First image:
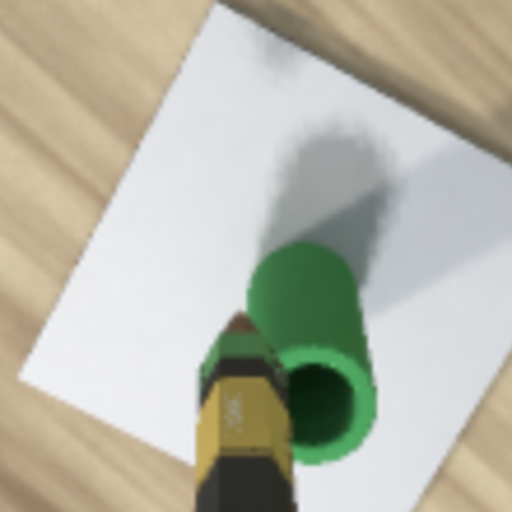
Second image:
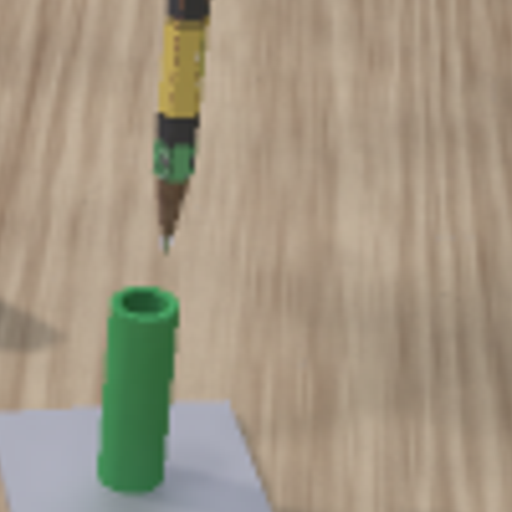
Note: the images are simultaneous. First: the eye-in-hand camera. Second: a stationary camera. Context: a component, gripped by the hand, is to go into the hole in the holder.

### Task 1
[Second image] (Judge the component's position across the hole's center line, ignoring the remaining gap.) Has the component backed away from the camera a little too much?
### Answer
Yes

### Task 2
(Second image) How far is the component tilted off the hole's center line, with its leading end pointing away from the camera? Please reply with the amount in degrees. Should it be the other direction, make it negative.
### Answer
0.4
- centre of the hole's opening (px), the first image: (313, 406)
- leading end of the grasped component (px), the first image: (240, 312)
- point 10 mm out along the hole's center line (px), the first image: (316, 437)
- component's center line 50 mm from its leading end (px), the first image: (245, 483)
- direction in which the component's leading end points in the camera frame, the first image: [-0.03, -0.42, 0.91]
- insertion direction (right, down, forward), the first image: [-0.02, -0.42, 0.91]
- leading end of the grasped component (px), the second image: (165, 255)
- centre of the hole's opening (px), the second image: (145, 302)
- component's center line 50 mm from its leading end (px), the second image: (186, 28)
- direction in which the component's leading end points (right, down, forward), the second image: [-0.02, 0.75, 0.66]
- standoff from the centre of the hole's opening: 3.4 mm
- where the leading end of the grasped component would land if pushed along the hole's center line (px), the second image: (164, 269)
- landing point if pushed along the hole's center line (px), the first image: (239, 303)
